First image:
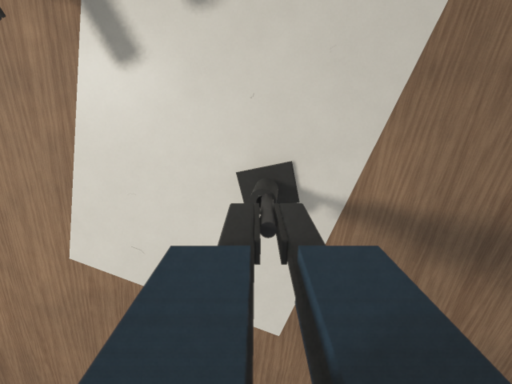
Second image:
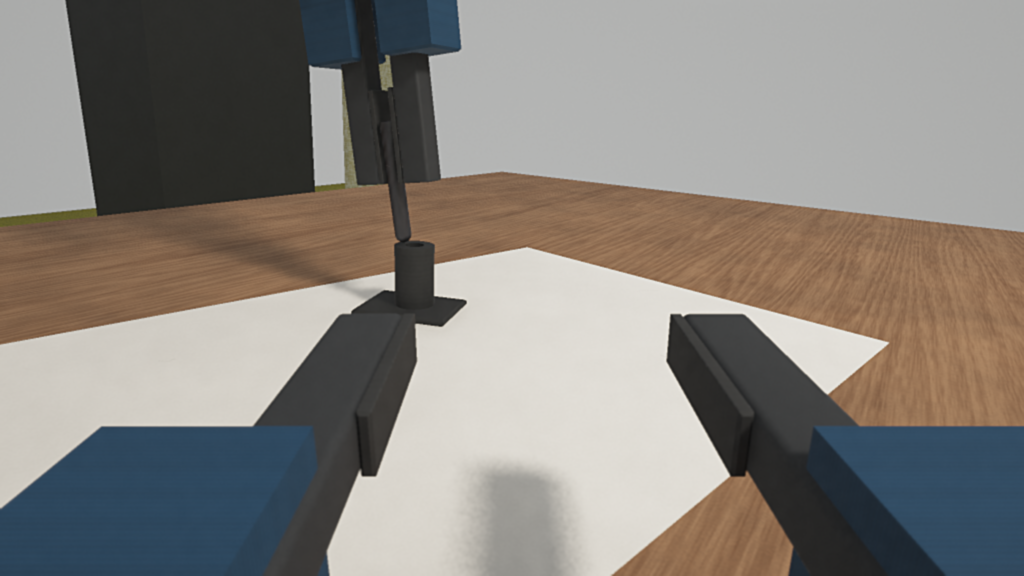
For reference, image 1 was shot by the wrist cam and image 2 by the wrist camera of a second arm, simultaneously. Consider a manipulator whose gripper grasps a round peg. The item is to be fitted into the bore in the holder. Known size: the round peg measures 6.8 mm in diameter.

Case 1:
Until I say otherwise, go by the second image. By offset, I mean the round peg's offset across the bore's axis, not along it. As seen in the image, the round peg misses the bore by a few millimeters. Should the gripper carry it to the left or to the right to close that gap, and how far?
To the right, 4 mm
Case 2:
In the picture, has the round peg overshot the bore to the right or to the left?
It has overshot to the left.
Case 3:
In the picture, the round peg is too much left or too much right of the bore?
Too much left
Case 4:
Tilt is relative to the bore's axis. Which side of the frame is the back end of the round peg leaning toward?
Left
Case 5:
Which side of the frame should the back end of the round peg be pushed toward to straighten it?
Right
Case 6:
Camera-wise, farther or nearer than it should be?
Nearer
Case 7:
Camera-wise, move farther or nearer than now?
Farther
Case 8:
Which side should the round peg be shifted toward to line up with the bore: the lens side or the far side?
the far side
